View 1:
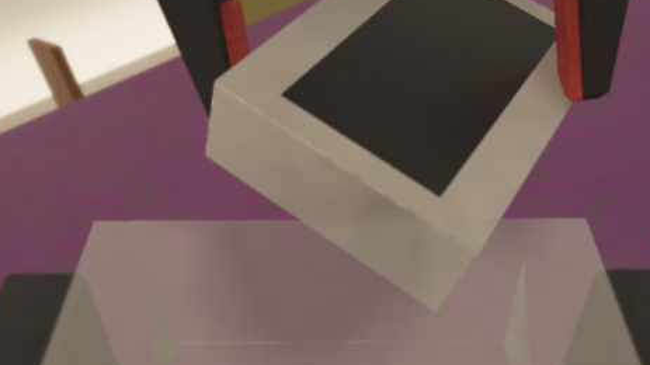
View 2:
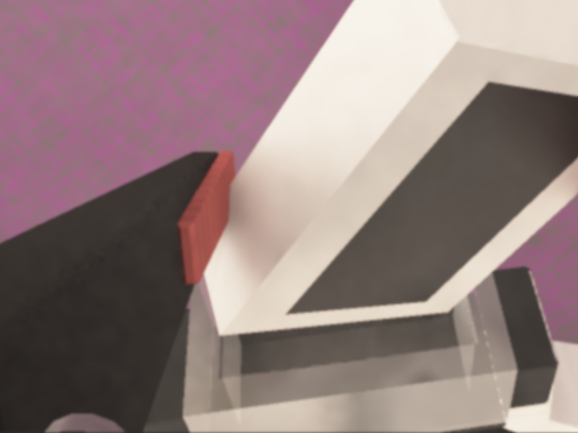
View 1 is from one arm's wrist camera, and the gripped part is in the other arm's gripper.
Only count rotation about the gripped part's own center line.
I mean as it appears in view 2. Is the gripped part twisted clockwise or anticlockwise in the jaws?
Anticlockwise
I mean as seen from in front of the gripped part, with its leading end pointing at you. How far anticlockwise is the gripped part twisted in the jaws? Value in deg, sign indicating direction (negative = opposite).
-25.3
